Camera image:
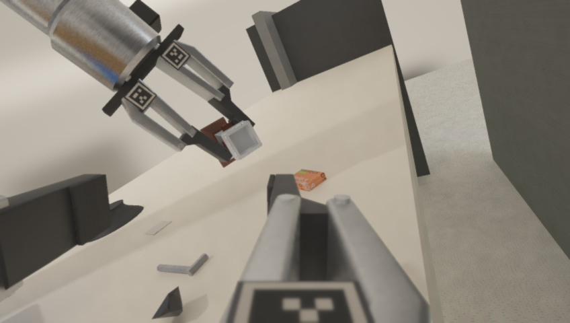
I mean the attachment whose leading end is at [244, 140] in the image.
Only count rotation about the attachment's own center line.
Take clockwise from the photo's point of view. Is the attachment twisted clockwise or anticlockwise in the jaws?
clockwise
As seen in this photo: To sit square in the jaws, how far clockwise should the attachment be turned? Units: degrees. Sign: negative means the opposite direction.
-22
